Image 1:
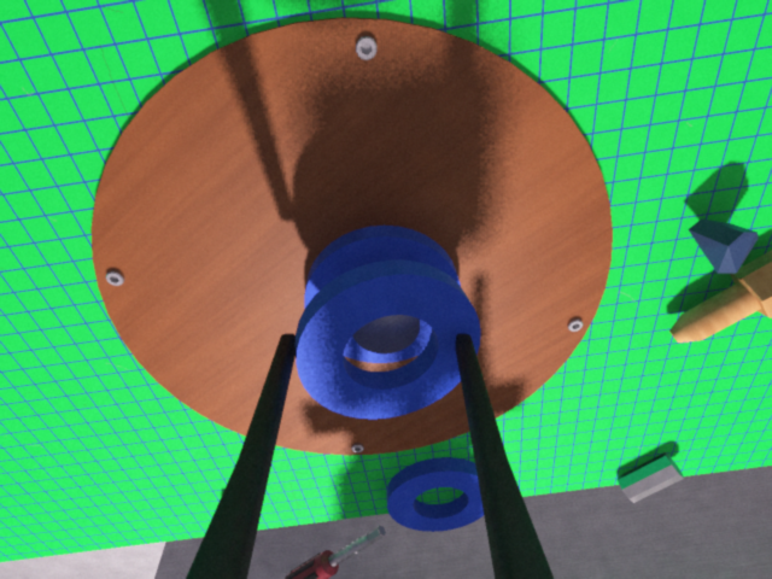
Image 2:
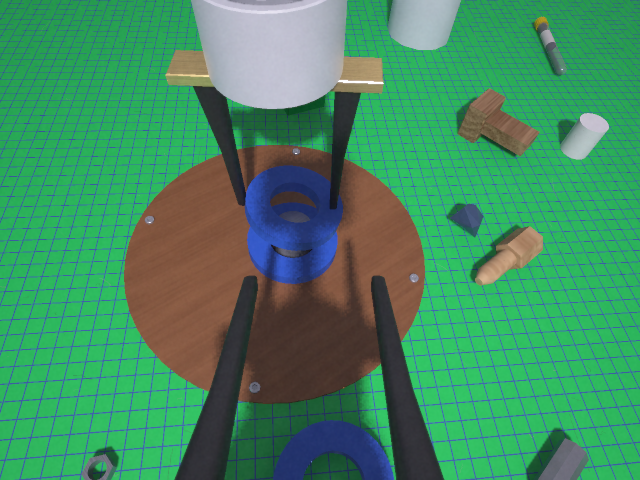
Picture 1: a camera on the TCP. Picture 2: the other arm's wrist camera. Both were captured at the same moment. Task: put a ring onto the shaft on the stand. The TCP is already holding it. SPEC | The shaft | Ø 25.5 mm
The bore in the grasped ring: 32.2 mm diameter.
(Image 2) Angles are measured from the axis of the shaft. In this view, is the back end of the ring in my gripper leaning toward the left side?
No

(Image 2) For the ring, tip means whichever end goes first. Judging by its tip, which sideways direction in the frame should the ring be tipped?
Right

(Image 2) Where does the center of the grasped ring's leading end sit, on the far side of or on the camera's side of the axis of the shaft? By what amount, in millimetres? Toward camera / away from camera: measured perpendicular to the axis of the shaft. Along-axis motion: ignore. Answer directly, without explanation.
5.0 mm to the far side

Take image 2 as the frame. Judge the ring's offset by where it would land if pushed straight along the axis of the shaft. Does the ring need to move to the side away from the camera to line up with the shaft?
No

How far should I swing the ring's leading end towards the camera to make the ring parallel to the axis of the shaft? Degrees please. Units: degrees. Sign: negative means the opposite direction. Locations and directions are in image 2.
-1

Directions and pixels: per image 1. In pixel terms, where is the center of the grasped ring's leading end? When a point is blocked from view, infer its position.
[386, 337]

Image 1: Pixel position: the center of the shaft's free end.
[385, 328]

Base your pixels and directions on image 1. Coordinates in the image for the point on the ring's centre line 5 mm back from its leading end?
[389, 346]

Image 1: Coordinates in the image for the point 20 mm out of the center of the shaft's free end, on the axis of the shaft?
[389, 366]

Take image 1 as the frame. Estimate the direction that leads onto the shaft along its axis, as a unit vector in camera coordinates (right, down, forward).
[-0.05, -0.57, 0.82]

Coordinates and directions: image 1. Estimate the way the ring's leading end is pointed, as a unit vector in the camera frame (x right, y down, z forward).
[-0.20, -0.55, 0.81]

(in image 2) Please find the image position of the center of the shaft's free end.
[293, 226]

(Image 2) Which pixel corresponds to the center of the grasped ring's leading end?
[293, 210]

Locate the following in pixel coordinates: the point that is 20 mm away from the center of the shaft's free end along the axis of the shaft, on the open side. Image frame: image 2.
[293, 207]

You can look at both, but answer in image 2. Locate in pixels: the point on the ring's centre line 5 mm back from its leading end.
[294, 205]

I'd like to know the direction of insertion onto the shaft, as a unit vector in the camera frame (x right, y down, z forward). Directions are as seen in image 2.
[-0.07, 0.56, 0.82]

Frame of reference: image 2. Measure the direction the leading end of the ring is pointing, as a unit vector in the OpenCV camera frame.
[-0.21, 0.56, 0.80]

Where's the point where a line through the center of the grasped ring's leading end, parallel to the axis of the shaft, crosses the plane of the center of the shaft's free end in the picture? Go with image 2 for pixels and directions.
[293, 220]

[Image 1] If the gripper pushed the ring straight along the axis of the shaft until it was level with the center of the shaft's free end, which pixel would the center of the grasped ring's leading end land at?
[384, 317]

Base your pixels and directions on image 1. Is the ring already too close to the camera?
Yes

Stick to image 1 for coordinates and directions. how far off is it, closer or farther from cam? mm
closer, 5.0 mm
